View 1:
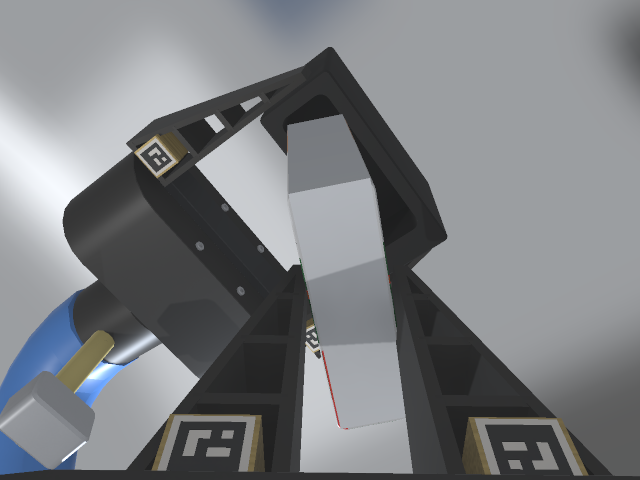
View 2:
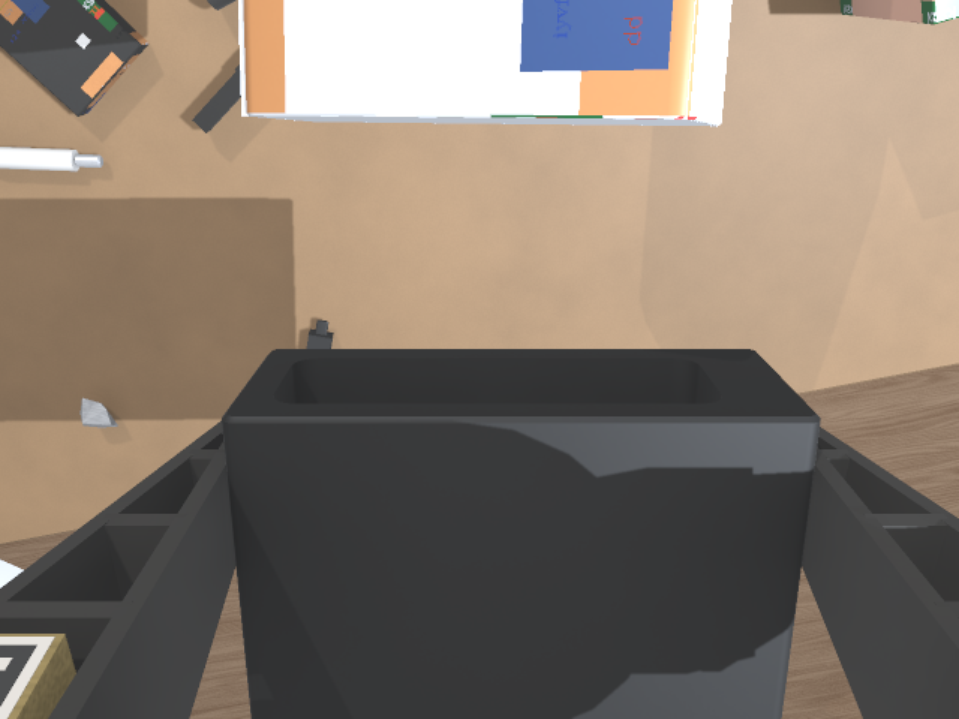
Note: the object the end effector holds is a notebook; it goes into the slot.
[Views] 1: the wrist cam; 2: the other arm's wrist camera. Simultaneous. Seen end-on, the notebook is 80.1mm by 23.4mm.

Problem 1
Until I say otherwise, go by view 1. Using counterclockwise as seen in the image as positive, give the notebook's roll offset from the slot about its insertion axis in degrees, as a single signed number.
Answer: -26
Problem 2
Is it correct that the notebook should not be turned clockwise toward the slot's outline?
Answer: Yes
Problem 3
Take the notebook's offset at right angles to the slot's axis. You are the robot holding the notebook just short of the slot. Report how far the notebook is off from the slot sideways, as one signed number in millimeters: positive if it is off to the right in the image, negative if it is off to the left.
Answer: -8.1 mm
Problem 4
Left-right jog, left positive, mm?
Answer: -8.1 mm
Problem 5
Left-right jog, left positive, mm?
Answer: -8.1 mm
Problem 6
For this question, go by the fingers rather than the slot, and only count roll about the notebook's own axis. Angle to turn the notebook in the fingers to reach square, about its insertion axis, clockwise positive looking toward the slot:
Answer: +11°
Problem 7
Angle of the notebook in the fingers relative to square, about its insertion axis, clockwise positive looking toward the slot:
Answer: -11°
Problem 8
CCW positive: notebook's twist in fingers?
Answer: +11°
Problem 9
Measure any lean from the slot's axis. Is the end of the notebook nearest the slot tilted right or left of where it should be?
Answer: left
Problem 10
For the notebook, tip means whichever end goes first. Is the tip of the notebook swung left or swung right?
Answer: It's swung left.
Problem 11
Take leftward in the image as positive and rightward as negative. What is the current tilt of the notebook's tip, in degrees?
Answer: 5°
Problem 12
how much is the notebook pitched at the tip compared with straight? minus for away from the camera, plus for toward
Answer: -2°
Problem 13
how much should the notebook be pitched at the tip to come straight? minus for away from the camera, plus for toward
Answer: +2°
